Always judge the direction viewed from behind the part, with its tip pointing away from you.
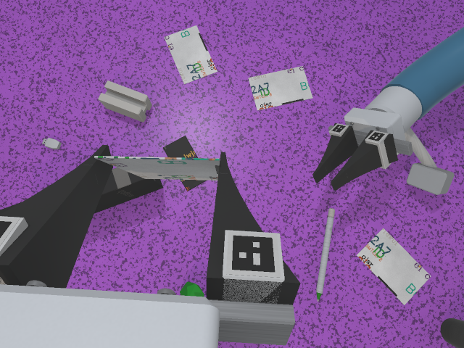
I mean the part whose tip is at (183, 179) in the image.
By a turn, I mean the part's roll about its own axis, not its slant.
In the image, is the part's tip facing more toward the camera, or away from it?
away
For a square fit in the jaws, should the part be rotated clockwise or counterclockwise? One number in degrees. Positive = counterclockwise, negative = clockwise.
-2
